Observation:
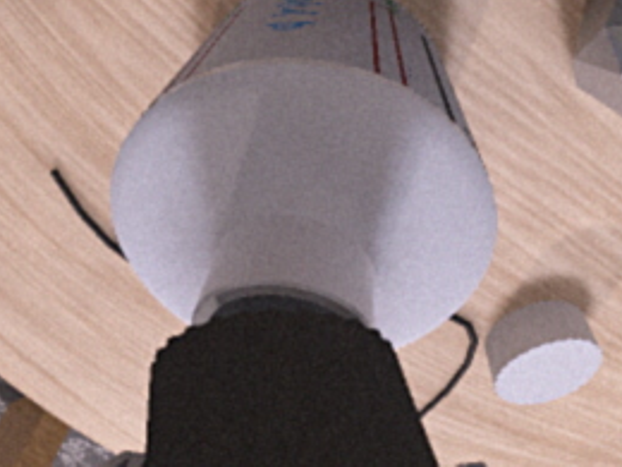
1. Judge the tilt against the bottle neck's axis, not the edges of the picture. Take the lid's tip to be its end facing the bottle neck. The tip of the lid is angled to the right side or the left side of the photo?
It is angled to the left side.

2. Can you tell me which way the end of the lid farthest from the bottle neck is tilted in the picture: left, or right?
Right

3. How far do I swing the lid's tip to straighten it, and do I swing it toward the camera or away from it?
3°, away from the camera
